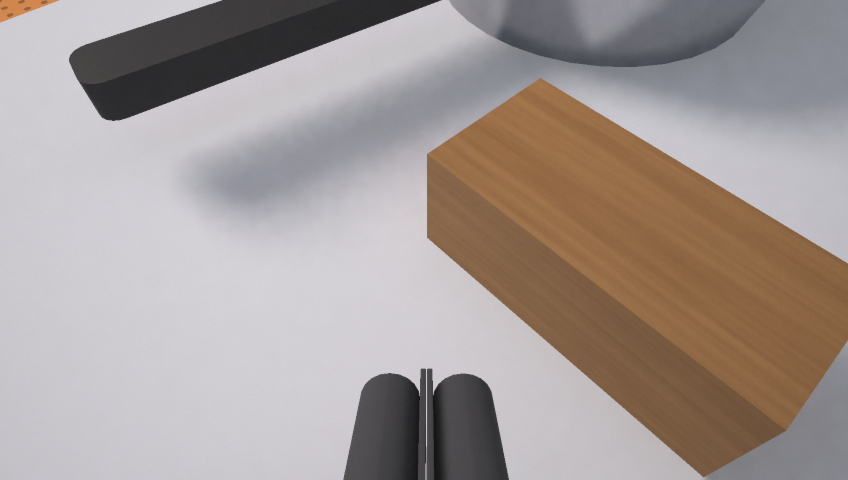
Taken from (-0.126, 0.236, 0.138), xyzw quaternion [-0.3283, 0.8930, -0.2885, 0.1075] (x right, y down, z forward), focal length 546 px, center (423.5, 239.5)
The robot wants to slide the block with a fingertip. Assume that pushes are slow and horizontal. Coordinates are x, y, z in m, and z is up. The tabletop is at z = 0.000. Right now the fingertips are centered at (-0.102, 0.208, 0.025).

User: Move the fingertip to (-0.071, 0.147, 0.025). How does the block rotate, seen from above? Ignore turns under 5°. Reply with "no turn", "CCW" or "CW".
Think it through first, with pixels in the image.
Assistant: The push goes from (426, 415) to (482, 178).
In the image, it goes mostly up.
The center of mass is at (613, 257). Projected to the push's height, it's at (621, 242).
The push's line passes left of the center of mass.
Pushing up, left of the center of mass, turns it clockwise.
Answer: CW

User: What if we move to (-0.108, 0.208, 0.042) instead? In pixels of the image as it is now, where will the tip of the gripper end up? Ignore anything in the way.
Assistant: (454, 407)

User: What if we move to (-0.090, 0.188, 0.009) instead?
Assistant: (439, 347)
